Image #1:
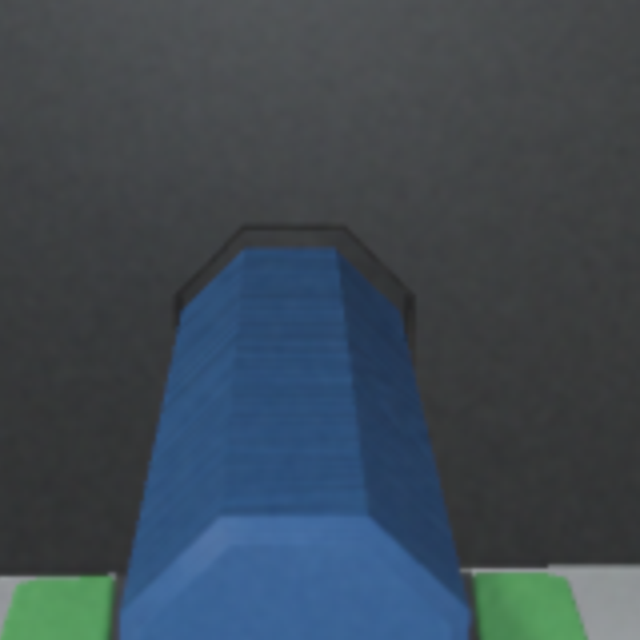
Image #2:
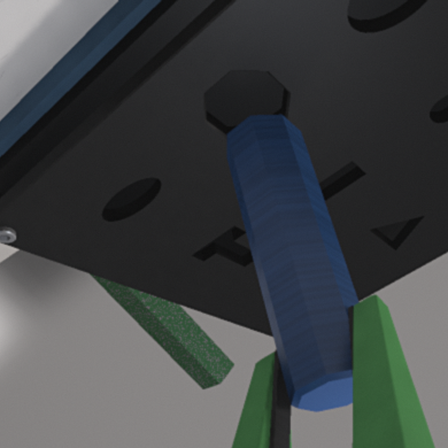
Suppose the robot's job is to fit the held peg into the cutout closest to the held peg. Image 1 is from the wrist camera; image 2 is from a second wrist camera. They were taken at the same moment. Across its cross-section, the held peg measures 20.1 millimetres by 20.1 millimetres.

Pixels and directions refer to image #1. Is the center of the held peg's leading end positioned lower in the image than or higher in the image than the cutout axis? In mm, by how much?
2.2 mm higher

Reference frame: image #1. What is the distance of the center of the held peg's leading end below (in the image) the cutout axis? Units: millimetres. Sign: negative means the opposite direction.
-2.2

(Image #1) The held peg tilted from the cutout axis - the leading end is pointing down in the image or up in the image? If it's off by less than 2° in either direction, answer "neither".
neither
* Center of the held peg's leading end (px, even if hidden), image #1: [292, 352]
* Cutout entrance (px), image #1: [296, 343]
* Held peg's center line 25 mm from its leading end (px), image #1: [293, 428]
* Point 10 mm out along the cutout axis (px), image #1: [298, 369]
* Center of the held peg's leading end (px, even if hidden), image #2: [262, 141]
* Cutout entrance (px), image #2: [247, 107]
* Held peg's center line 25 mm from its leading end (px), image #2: [283, 211]
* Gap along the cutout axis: 11.8 mm
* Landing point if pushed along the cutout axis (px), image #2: [254, 110]
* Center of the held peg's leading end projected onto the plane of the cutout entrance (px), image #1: [289, 322]

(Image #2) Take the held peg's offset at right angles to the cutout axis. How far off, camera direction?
1.5 mm too far from the camera.
